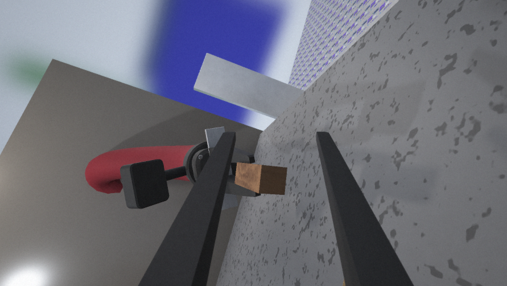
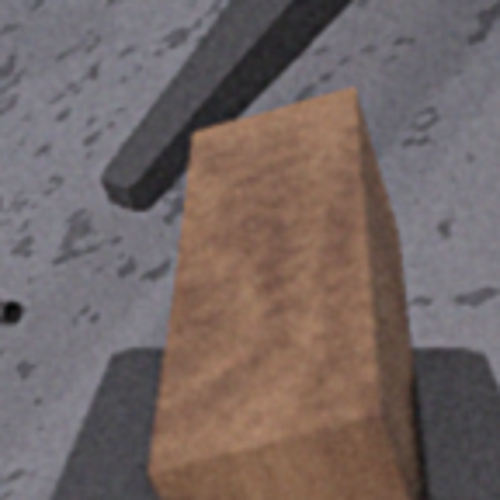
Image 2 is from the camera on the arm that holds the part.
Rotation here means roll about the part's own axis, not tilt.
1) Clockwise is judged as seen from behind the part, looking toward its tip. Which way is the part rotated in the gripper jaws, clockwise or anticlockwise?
Anticlockwise
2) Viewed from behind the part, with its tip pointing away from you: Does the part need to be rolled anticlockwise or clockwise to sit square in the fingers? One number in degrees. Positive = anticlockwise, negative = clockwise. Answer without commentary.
-17.1
